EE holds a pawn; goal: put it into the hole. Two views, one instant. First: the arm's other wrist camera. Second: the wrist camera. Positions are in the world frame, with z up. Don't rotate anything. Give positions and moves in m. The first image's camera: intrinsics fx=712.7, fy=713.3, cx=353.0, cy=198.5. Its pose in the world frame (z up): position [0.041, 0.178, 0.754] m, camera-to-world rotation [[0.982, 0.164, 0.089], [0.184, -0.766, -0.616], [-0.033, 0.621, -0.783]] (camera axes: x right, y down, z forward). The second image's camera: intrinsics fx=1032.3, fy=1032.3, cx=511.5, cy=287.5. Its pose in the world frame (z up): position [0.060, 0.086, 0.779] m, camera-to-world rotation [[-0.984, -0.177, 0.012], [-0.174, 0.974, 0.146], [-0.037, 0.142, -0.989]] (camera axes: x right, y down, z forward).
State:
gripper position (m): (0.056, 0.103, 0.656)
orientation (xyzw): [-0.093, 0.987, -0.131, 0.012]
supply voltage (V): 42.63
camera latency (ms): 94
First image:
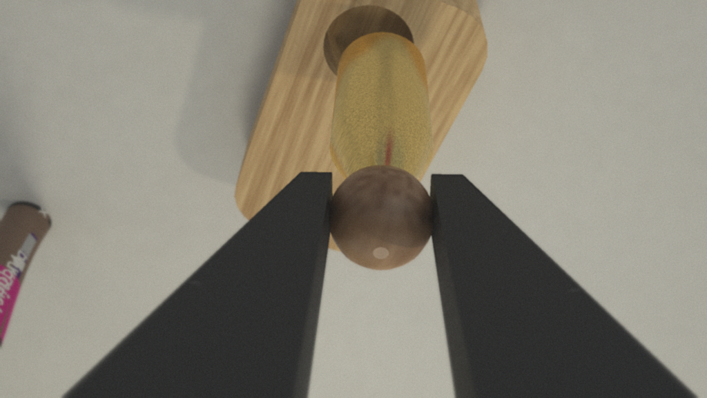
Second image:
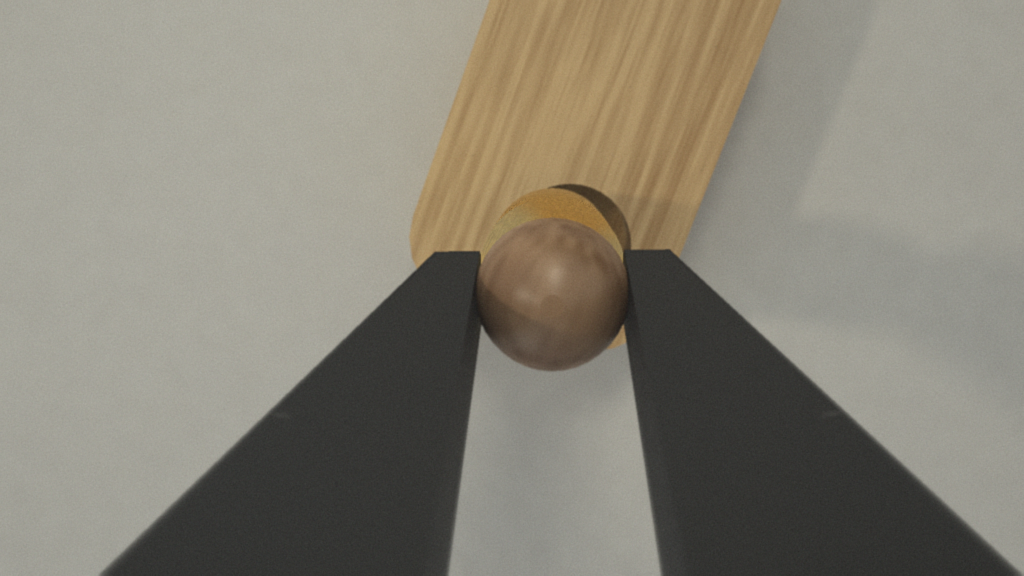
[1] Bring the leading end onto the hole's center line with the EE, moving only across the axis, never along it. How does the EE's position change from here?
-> (-0.003, 0.000, 0.000)

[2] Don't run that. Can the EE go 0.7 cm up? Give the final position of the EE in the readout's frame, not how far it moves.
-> (0.056, 0.103, 0.663)
